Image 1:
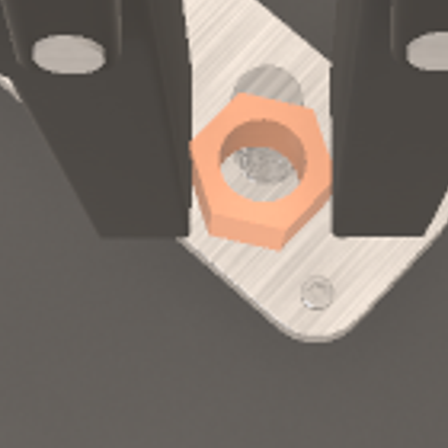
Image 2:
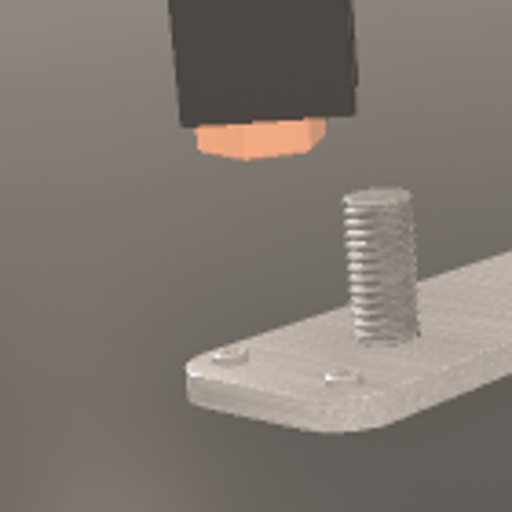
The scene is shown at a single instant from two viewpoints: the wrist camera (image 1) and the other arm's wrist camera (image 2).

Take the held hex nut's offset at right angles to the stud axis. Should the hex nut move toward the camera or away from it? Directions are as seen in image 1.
away

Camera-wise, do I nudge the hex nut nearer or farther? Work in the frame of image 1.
farther

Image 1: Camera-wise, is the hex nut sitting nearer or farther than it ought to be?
nearer

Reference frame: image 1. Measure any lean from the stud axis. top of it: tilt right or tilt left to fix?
left

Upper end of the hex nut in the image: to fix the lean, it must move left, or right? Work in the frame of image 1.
left

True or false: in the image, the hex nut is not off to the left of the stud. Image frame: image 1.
False

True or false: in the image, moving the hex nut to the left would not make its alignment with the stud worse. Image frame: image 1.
False
